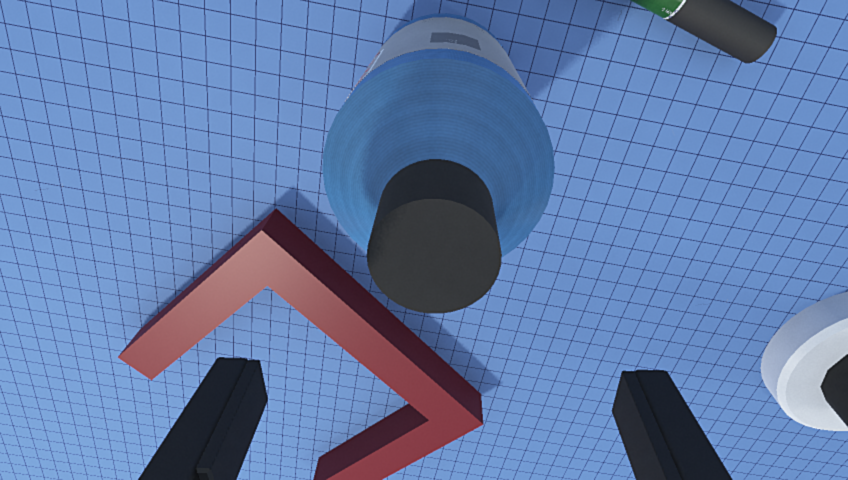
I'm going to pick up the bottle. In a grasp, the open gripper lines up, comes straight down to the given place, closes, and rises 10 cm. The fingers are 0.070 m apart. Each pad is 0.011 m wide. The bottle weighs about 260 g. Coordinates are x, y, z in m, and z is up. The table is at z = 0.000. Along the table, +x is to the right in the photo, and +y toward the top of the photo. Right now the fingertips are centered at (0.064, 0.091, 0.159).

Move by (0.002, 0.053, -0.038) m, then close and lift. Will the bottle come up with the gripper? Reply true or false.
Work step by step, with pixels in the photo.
Open fingertips: (290, 69) and (619, 72)
Their height above the table: 0.121 m
Way in: clear.
Between the pads: nothing. They close 0.014 m to the side of it.
Answer: false
